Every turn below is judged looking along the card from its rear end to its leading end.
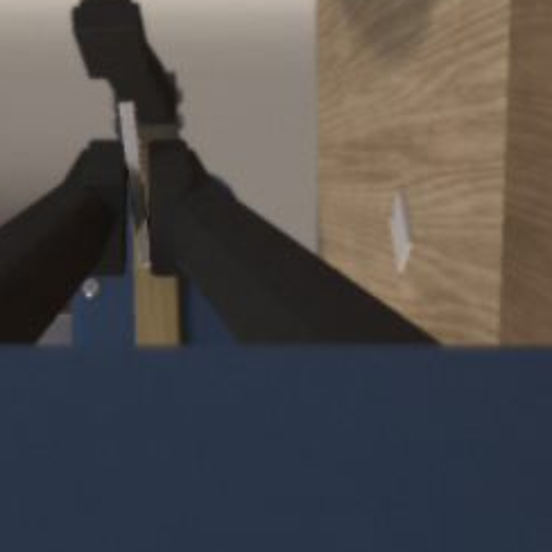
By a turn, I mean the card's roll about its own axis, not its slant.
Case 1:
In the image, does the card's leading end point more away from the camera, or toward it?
Away
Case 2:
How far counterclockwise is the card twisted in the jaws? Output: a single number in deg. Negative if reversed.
7
